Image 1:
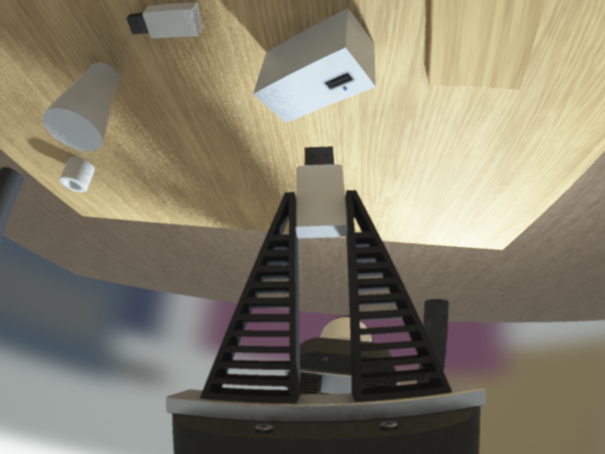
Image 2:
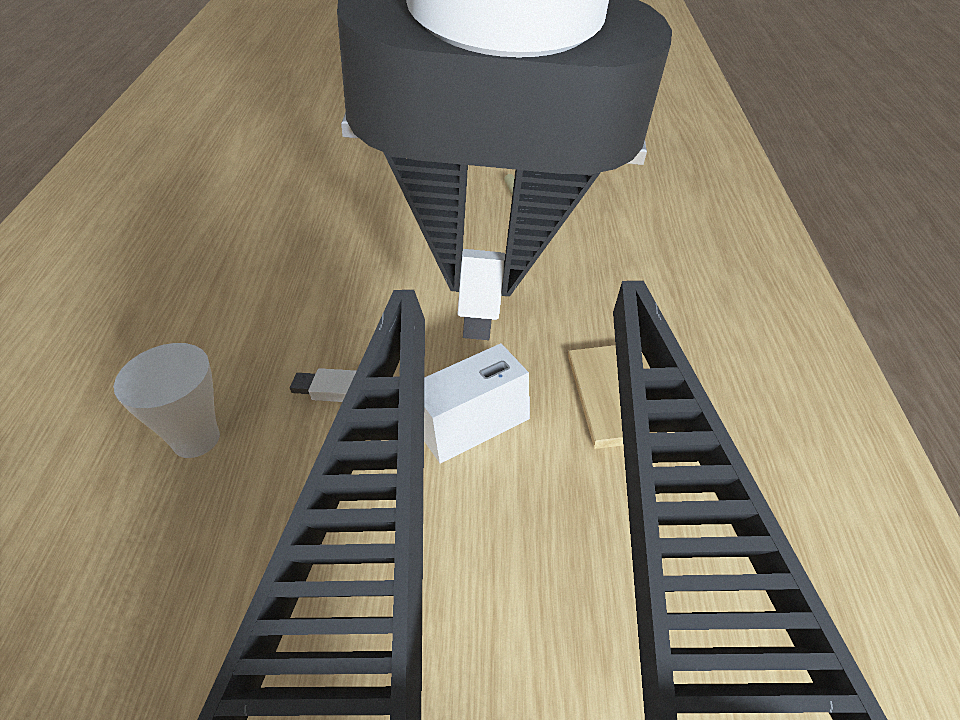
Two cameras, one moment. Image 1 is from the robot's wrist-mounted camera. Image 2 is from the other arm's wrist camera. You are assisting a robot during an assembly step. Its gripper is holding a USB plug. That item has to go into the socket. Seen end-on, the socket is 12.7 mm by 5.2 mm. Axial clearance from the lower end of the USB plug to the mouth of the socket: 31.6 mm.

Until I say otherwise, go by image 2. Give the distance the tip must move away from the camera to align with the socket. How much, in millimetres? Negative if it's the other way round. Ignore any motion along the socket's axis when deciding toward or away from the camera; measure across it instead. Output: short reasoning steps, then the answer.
Image 2: tip at (476, 336), socket at (494, 369)
Image 1: tip at (318, 150), socket at (338, 81)
Let g be the gap along the axis, d the offset away from image 2's camera, and s the offset to the right in image 2
s ≈ -7.3 mm
In image 2 it looks 15.2 mm out along the axis: 0.71 g + 0.7 d + 0.01 s = 15.2
In image 1 it looks 29.5 mm out along the axis: 0.67 g - 0.74 d - 0.11 s = 29.5
Solving: g = 31.6 mm, d = -10.2 mm
So: +10.2

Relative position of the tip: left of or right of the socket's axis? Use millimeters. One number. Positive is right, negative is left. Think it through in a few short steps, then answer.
Tip at (476, 336), socket at (494, 369)
Gap along the axis ≈ 31.6 mm
Pushed straight in, it lands at (480, 386)
Its miss has a component of 15.2 px left
Scale that way ≈ 2.07 px/mm
Offset = 15.2 / 2.07 = 7.3 mm
So: -7.3

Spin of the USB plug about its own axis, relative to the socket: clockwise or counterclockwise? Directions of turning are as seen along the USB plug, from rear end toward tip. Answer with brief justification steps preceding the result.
Across its tip, its midline runs from (462, 335) to (489, 338)
Matched to the socket, that would run from (464, 339) to (487, 333)
So it's rolled about 33° clockwise
So: clockwise

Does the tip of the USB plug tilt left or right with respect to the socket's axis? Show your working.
Tip at (476, 336)
30 mm back along its center line: (481, 277)
If it were straight, that would be at (471, 283)
The difference has a component of 10.4 px right
At about 2.38 px/mm, that's 10.4 / 2.38 = 4.4 mm
Its rear end leans asin(4.4 / 30) = 8° that way, so its tip points left
So: left

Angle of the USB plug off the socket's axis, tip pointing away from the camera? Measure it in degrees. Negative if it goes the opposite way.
-9

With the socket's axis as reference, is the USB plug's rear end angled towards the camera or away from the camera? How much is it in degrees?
9 deg away

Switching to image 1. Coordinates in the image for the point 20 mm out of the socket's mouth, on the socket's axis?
(336, 113)

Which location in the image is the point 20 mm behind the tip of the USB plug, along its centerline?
(320, 186)

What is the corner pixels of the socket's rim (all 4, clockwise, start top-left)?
(323, 82), (347, 72), (354, 79), (330, 89)

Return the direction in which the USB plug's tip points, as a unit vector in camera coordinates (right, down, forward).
[0.00, -0.84, 0.55]

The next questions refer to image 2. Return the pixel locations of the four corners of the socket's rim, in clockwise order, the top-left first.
(480, 371), (502, 361), (508, 367), (486, 378)

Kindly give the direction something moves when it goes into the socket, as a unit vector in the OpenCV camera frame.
[0.06, 0.72, 0.69]

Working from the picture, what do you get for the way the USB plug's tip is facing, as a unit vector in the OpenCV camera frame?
[-0.08, 0.82, 0.57]

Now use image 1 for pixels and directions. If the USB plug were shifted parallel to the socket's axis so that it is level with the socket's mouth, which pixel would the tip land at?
(325, 97)
